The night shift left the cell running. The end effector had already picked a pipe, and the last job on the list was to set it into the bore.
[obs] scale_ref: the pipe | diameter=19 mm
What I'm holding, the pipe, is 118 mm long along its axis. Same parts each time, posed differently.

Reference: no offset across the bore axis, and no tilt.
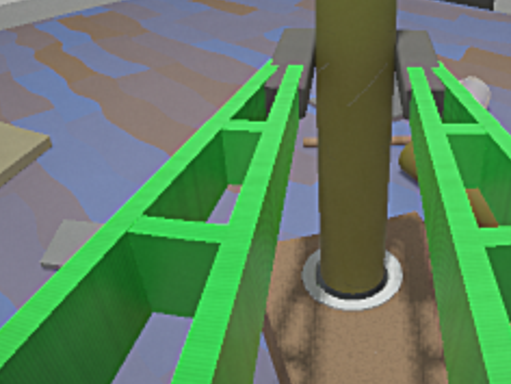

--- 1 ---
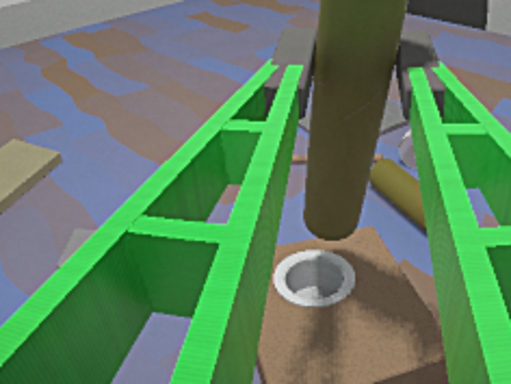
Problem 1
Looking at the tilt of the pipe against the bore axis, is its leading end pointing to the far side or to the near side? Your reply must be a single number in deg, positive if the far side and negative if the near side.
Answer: 20.6
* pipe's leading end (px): (331, 216)
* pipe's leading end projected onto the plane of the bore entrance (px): (332, 277)

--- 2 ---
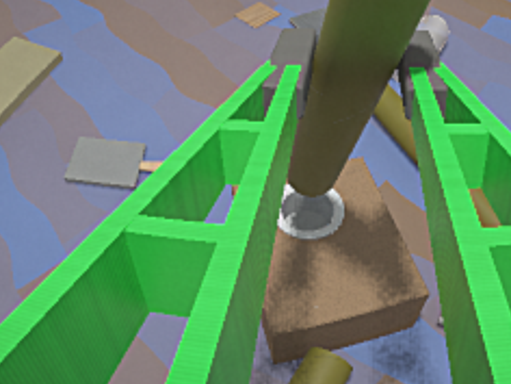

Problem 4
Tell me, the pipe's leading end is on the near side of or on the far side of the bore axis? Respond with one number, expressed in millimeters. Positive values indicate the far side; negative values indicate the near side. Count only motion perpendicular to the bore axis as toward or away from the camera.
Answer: -6.1

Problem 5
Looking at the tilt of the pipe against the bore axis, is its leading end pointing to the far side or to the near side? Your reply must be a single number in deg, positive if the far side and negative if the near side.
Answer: 18.9
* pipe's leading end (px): (311, 172)
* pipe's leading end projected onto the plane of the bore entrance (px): (307, 220)

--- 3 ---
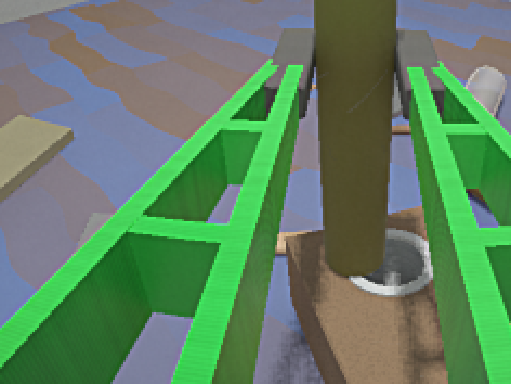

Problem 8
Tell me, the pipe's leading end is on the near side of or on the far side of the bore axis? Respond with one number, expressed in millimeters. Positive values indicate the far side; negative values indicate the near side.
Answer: 0.6

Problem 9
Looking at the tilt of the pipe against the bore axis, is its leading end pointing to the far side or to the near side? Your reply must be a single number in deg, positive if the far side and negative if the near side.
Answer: 5.3
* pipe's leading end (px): (354, 253)
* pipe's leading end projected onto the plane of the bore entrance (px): (354, 257)

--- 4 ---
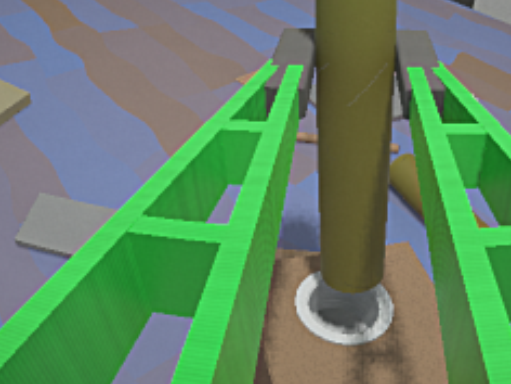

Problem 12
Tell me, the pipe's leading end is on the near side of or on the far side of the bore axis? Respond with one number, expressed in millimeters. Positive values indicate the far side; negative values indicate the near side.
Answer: 5.8

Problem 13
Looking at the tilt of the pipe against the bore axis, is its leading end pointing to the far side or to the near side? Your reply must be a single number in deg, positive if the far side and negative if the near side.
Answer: -2.3
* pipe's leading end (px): (352, 271)
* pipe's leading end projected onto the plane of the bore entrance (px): (346, 290)

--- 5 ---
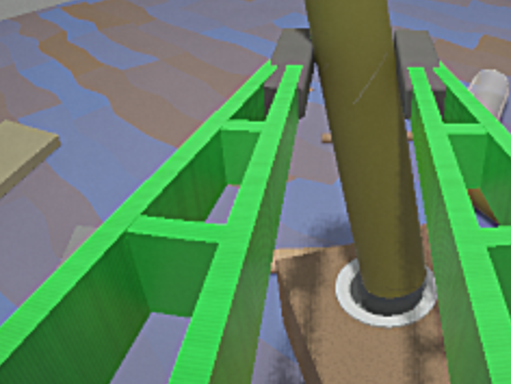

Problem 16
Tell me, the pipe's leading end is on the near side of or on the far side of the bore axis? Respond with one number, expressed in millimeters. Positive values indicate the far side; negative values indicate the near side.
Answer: 2.5

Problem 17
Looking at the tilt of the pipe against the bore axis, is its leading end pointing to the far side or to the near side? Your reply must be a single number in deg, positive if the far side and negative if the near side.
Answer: -4.3
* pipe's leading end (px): (394, 275)
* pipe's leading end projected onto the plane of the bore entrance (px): (393, 280)

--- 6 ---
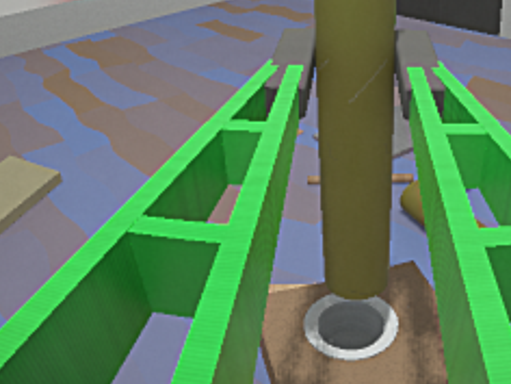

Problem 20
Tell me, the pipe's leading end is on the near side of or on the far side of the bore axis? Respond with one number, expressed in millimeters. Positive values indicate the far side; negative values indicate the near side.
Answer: -0.8

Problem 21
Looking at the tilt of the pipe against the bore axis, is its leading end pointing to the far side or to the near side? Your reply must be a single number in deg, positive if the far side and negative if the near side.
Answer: -2.2
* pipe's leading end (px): (356, 278)
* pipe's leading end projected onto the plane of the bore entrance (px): (356, 324)

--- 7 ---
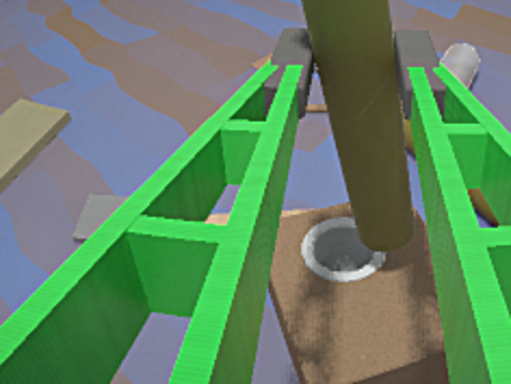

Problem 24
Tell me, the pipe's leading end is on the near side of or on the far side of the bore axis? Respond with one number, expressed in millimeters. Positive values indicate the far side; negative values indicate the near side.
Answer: -3.8

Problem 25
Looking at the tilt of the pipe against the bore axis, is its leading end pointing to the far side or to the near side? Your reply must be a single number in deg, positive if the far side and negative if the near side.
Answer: 8.1
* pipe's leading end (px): (385, 228)
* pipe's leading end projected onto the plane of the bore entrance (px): (384, 256)
